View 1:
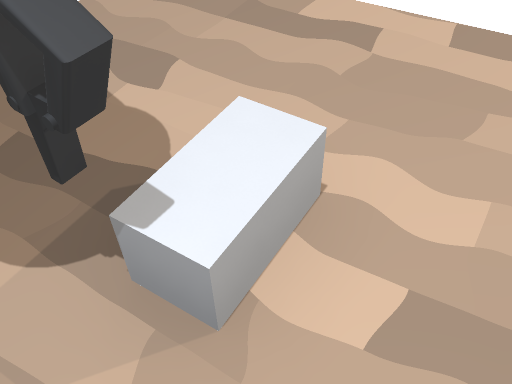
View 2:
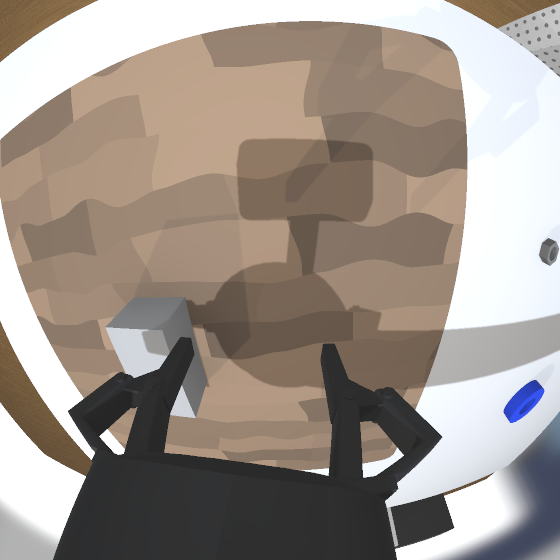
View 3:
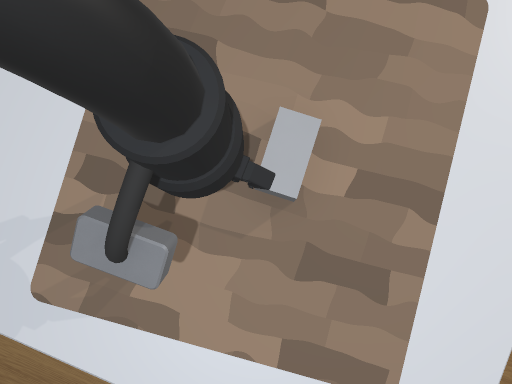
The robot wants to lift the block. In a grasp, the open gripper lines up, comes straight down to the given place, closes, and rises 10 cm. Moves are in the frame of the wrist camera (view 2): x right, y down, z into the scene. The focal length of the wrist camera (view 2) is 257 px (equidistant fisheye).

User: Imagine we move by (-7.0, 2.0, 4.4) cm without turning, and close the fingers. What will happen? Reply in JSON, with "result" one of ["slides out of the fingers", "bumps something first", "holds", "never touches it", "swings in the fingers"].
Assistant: {"result": "holds"}

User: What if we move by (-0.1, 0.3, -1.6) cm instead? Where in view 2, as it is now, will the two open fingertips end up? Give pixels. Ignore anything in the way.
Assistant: (179, 361) and (325, 369)

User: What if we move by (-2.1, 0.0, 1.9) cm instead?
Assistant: (169, 336) and (276, 343)

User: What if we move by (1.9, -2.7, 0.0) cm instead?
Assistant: (229, 290) and (361, 294)

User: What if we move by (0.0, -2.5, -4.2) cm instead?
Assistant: (148, 300) and (345, 308)

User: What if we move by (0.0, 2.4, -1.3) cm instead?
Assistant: (187, 402) and (323, 410)

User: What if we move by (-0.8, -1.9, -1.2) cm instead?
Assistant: (164, 310) and (307, 317)

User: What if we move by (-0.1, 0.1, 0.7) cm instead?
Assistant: (196, 344) and (317, 349)

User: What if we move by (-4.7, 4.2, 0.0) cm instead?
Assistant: (124, 409) and (225, 427)
